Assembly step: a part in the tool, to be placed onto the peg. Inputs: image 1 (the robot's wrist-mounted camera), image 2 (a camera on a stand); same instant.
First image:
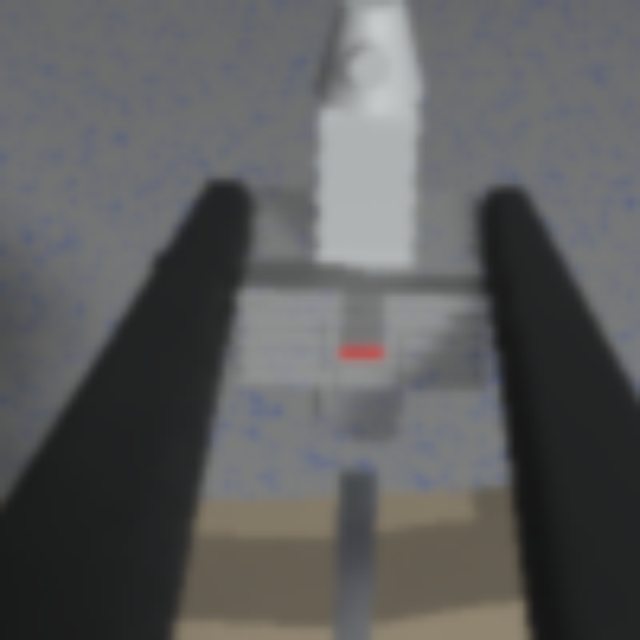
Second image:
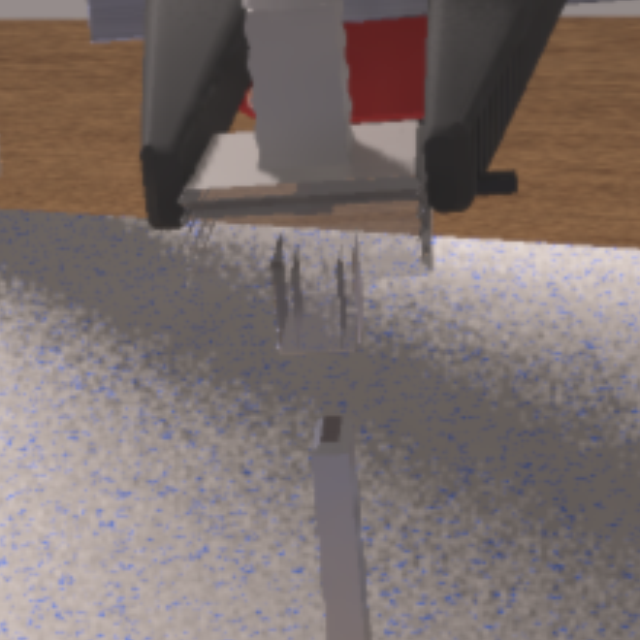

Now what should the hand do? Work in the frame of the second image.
It's lined up and straight, so guide it straight on.
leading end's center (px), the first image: (360, 403)
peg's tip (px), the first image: (357, 488)
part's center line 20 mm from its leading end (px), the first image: (365, 233)
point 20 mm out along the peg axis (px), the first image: (362, 328)
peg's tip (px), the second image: (331, 428)
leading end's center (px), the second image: (322, 332)
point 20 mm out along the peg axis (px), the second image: (315, 249)
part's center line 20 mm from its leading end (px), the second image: (306, 148)
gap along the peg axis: 11 mm
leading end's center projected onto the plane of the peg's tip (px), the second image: (331, 428)
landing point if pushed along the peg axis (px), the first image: (357, 488)
